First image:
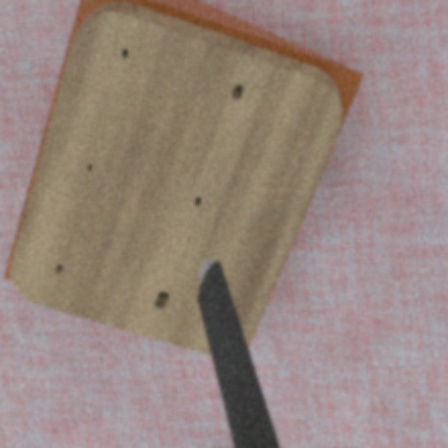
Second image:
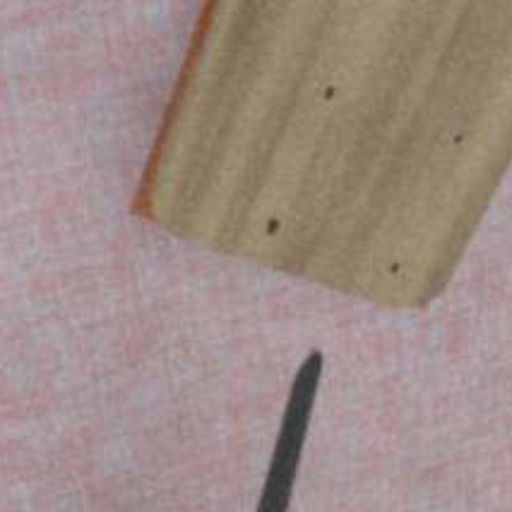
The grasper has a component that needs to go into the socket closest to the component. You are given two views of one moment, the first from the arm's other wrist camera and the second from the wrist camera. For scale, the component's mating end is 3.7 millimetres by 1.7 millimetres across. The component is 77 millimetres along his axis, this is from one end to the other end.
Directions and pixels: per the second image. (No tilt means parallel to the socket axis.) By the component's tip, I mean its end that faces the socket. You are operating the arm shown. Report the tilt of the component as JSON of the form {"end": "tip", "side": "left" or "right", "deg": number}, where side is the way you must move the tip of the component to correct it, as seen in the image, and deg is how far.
{"end": "tip", "side": "left", "deg": 13}
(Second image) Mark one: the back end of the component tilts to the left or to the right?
left
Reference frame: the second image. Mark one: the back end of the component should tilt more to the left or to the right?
right
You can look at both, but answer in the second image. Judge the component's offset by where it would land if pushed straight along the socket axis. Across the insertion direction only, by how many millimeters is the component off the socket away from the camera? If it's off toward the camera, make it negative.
-8.6 mm
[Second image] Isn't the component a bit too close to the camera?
Yes
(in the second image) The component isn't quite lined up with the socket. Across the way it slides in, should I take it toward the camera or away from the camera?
away
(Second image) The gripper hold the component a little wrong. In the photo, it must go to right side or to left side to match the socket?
Left side
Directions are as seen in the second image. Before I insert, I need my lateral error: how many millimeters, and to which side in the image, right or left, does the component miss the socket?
3.9 mm, right
